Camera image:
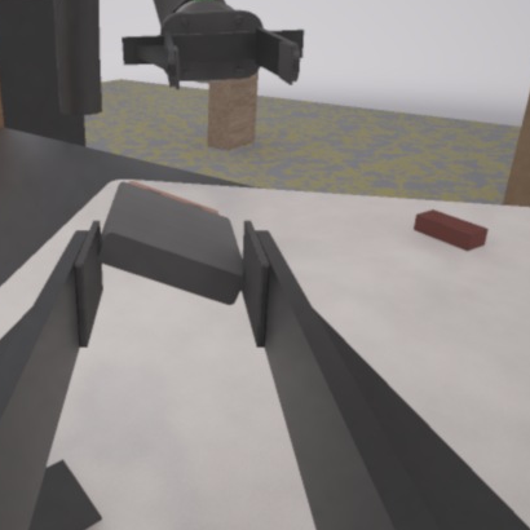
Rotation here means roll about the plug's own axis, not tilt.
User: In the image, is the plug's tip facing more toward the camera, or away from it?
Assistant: Away

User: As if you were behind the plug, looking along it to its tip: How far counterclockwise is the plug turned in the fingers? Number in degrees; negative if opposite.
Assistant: -20

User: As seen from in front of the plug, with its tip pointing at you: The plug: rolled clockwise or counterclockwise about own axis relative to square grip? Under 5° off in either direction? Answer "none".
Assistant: Counterclockwise

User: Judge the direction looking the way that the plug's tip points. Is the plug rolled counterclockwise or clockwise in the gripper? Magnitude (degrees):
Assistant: 20° clockwise
